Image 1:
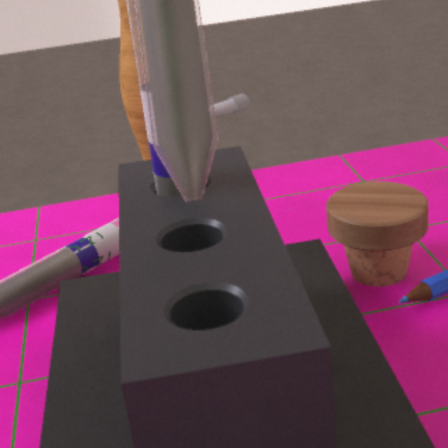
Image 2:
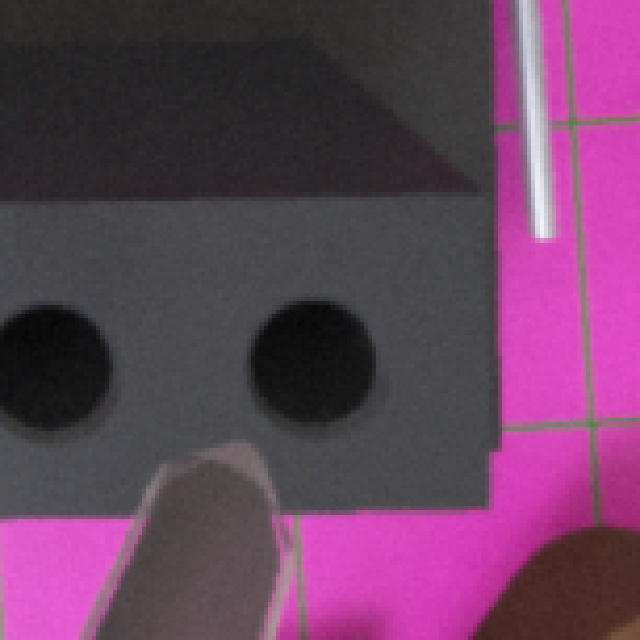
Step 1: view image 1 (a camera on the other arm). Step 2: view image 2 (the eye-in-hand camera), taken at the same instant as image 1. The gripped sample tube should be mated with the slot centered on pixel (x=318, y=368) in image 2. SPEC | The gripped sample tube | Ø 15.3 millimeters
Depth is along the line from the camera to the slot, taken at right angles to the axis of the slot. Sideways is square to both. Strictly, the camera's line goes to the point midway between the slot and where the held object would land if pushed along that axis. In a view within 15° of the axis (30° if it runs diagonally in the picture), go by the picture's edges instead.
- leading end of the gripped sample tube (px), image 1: (193, 200)
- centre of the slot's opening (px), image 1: (206, 305)
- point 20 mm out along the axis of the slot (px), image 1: (194, 225)
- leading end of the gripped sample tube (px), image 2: (245, 458)
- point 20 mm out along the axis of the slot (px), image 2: (387, 474)
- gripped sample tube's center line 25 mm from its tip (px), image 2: (191, 603)
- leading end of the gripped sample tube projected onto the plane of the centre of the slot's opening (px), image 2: (197, 362)
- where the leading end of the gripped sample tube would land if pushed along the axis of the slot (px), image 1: (203, 269)

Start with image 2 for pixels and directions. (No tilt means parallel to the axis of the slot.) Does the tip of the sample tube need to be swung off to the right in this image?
No.

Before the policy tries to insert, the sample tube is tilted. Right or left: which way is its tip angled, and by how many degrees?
Right, 26 degrees

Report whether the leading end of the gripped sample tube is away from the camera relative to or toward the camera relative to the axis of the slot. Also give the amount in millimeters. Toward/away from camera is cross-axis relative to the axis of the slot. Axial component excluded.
toward, 8.5 mm

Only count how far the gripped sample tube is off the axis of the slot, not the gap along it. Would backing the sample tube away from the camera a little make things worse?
No

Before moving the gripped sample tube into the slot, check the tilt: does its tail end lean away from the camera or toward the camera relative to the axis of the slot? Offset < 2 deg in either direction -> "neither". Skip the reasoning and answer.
toward

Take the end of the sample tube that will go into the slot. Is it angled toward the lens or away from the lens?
Away from the lens

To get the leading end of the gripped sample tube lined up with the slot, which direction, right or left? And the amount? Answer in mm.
right, 13.2 mm

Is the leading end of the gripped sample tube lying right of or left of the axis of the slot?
left
